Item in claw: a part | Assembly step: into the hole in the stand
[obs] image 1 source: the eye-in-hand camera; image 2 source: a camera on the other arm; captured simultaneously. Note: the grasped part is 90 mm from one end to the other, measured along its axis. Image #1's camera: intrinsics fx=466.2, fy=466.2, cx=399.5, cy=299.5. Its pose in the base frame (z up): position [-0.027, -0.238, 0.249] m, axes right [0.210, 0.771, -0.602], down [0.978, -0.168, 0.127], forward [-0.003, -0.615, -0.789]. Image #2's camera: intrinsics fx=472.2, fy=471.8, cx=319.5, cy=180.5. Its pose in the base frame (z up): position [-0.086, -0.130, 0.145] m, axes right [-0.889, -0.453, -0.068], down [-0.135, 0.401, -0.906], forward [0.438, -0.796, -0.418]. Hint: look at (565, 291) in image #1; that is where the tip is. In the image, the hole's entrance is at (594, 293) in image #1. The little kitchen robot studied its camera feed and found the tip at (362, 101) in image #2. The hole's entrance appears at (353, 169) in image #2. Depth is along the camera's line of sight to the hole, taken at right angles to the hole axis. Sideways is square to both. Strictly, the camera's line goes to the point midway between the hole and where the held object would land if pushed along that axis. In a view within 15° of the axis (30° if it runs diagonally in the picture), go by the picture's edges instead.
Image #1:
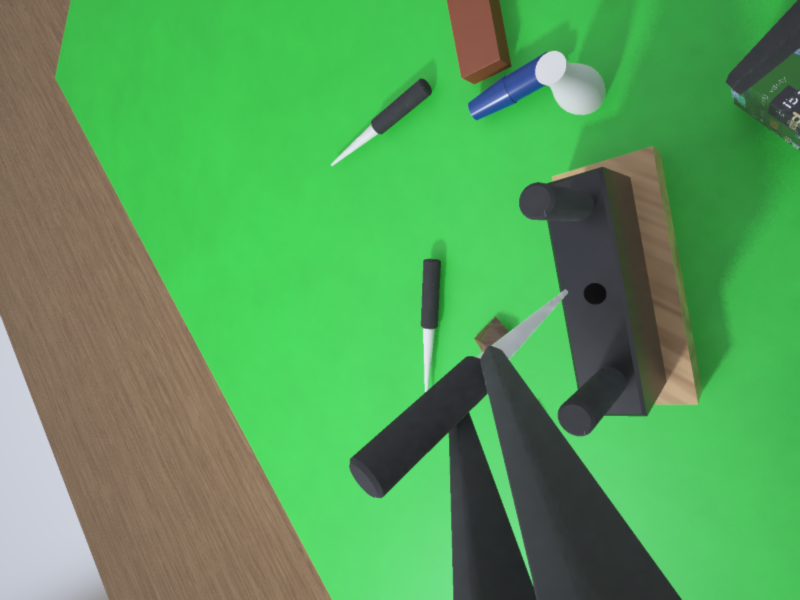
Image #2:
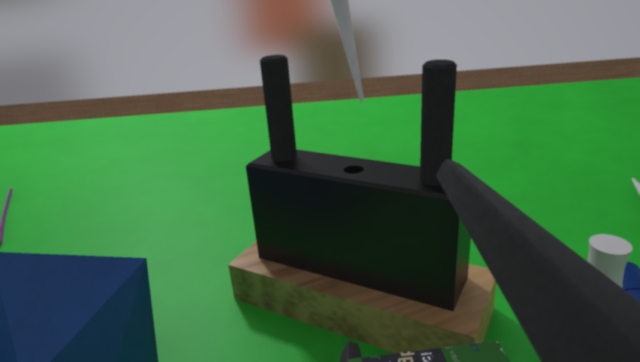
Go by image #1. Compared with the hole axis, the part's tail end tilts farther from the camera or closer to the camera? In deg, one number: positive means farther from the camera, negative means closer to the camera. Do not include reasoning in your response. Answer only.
20.9

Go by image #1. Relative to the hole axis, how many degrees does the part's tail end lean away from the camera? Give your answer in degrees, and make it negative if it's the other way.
20.9

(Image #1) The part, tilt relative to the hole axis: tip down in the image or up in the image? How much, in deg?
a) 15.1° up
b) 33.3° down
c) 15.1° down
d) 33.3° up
a

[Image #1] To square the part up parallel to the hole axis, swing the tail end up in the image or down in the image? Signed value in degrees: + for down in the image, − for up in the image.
-15.1

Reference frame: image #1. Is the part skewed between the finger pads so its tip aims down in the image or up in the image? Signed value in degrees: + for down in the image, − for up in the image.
-30.8

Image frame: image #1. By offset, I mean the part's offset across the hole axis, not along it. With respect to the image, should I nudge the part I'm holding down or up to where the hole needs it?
down

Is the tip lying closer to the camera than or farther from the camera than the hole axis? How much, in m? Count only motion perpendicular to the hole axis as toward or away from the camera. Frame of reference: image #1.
0.0000 m
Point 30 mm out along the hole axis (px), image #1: (569, 304)
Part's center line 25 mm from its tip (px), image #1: (523, 331)
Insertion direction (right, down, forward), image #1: [0.60, -0.13, 0.79]
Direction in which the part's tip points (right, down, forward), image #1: [0.69, -0.48, 0.54]
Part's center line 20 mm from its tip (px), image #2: (350, 49)
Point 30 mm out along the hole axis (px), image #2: (350, 96)
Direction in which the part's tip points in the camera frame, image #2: [0.22, 0.98, 0.01]
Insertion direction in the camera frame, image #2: [0.07, 0.91, 0.42]
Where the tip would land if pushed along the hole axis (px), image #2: (364, 169)
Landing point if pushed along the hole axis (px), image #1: (590, 283)

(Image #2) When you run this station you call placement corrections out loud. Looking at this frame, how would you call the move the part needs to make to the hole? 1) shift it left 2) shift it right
1

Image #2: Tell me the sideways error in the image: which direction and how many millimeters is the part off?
Right, 4.2 mm

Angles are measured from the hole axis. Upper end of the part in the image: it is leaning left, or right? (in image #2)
left
